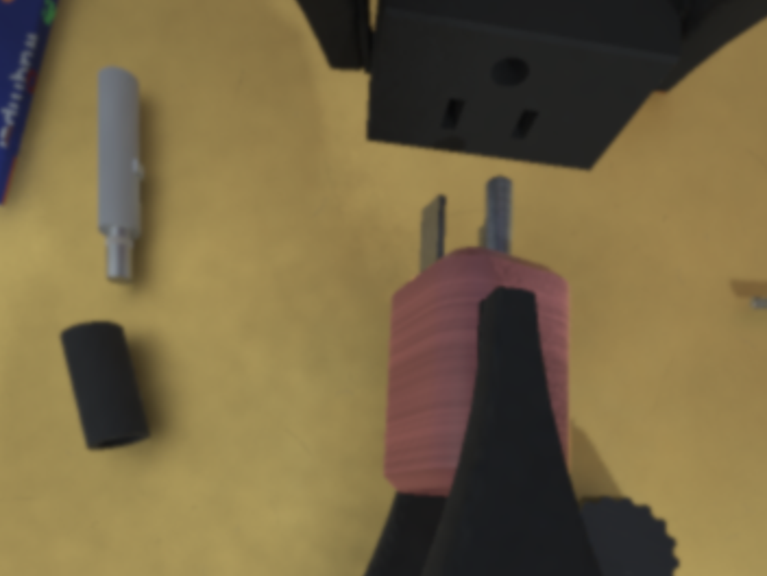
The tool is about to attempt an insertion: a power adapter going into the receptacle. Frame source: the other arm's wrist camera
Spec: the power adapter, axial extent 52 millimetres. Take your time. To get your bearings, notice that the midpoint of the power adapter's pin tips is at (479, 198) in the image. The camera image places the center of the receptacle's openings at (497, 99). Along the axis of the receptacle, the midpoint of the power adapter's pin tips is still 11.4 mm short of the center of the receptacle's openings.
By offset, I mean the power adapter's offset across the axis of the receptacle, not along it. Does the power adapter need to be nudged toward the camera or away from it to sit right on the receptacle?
Toward it
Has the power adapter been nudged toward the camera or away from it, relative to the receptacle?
Away from it
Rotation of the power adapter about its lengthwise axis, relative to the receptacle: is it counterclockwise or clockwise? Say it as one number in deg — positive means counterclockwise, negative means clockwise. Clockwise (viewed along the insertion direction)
-19
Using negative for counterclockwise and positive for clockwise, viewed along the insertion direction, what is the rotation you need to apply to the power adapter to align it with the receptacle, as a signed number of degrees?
-19°
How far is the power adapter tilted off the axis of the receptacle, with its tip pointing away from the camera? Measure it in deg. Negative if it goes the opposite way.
0
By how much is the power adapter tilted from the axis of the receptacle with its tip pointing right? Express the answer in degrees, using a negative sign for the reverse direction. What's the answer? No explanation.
0
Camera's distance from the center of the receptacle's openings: 11.3 cm
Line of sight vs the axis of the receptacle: 52 degrees
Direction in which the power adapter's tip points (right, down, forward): [0.04, -0.99, 0.15]
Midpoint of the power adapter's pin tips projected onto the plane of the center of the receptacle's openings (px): (480, 139)
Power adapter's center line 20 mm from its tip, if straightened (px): (476, 306)
